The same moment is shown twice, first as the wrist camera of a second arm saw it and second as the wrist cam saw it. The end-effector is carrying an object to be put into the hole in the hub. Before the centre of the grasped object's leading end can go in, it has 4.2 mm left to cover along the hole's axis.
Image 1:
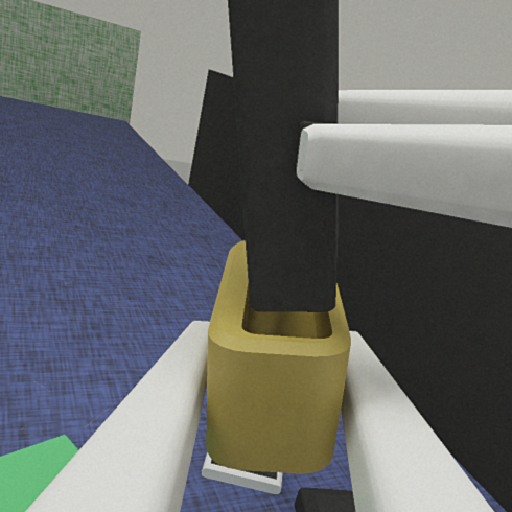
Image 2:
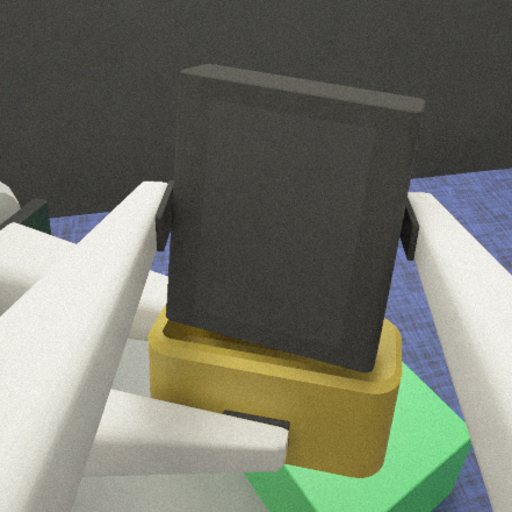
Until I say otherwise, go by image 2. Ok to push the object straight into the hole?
Not yet. Tilt the object's rear end 2° left and 7° toward the camera, pivoting on its leading end. Roll it 6° counterclockwise, as seen from its rear end. Shift the object 3 mm away from the camera. Then slide it straight in.
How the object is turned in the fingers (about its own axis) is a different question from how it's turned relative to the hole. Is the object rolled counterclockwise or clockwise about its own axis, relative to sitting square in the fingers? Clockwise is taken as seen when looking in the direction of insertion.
Clockwise
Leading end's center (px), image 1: [301, 266]
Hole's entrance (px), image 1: [286, 283]
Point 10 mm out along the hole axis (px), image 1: [289, 243]
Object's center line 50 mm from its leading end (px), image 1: [294, 30]
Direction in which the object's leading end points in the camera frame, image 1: [0.04, 0.91, 0.41]
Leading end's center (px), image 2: [273, 327]
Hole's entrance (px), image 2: [271, 331]
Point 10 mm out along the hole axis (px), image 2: [273, 300]
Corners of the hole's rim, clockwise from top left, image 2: [183, 293], [376, 326], [373, 375], [158, 336]
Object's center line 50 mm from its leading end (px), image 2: [297, 137]
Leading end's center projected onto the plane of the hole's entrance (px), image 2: [272, 340]
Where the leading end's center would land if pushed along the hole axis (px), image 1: [299, 282]
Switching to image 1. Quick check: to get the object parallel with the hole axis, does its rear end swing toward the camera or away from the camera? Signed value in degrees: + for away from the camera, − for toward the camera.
-1
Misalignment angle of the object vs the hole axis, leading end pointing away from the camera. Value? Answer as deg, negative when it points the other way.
-1
